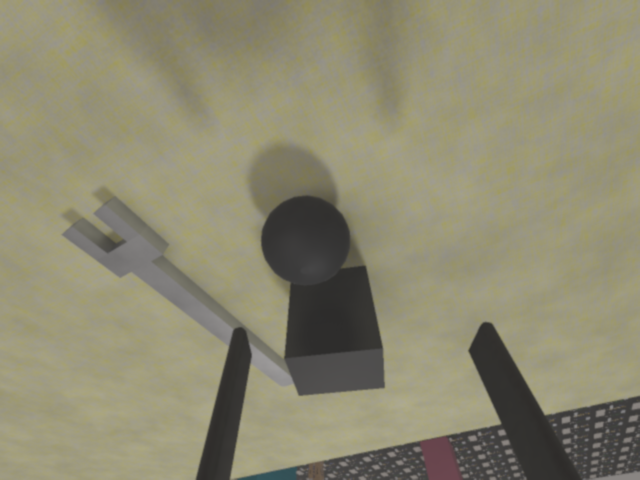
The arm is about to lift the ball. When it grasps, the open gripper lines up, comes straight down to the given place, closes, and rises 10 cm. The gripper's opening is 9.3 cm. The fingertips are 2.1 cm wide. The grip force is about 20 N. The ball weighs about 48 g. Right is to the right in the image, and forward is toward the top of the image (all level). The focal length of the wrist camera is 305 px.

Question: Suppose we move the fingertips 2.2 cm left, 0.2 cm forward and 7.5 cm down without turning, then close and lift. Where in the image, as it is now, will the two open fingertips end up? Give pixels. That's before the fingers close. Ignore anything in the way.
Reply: [232, 233] and [385, 230]

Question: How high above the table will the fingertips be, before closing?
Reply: 2.3 cm

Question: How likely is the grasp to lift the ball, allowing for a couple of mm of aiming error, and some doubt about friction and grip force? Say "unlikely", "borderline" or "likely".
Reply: likely

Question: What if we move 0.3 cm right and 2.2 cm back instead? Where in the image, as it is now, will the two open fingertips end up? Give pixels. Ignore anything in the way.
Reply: [263, 368] and [465, 364]

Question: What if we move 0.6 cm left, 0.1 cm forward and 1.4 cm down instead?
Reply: [240, 312] and [445, 307]

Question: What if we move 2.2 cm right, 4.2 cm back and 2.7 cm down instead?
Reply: [306, 342] and [469, 339]

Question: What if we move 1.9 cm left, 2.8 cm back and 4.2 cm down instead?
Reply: [236, 307] and [395, 303]

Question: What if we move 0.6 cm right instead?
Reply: [263, 340] and [485, 335]

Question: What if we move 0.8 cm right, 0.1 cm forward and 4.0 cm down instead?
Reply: [276, 272] and [455, 269]
